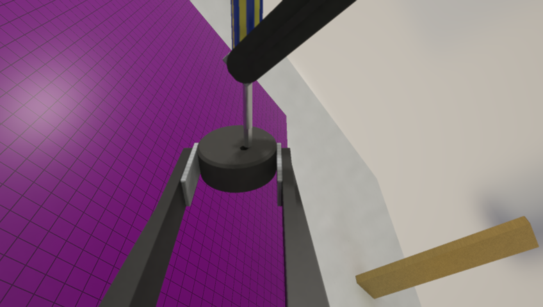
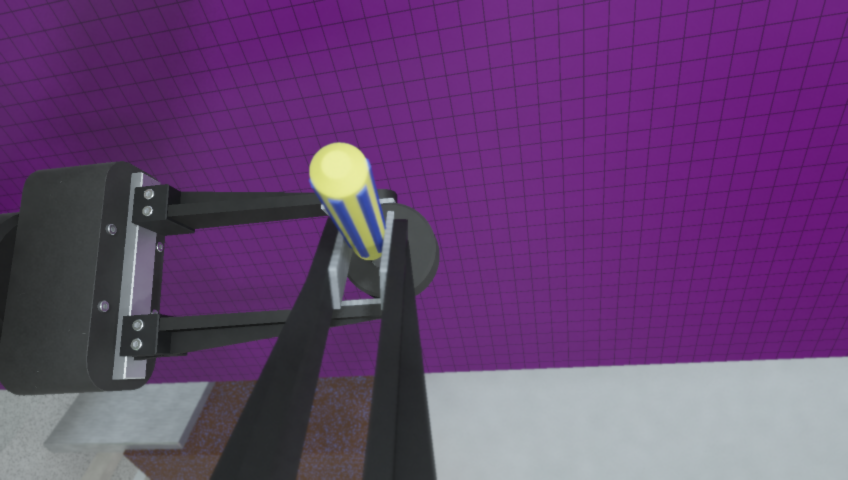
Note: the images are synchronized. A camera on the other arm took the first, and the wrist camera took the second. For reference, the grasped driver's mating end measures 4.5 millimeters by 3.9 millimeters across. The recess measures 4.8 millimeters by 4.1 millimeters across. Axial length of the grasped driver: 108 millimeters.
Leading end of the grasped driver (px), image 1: (247, 146)
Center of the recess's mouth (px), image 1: (244, 148)
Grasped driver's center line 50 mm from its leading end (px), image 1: (247, 40)
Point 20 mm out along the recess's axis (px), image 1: (242, 111)
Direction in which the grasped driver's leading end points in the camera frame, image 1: [-0.03, 0.89, 0.45]
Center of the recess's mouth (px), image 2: (375, 258)
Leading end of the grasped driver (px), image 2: (378, 262)
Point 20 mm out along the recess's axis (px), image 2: (363, 247)
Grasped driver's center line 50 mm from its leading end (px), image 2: (365, 232)
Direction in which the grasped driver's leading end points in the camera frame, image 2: [-0.01, 0.21, 0.98]
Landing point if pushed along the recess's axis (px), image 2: (378, 262)
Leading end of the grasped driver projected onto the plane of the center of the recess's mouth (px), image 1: (247, 146)
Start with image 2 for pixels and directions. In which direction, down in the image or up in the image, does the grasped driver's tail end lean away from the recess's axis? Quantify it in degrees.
Down, 1.1°
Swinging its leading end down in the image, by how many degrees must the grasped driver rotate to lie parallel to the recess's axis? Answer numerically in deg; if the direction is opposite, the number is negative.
1.1
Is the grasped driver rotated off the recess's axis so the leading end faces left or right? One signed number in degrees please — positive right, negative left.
-8.4
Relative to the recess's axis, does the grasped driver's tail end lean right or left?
Right
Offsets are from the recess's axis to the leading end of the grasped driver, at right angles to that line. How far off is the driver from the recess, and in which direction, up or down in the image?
1.7 mm down
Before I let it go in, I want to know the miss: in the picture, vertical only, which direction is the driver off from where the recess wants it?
Down
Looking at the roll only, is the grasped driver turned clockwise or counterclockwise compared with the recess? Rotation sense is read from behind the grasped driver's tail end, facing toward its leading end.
Clockwise
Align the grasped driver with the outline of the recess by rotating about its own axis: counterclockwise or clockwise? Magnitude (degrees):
Counterclockwise, 12.6°
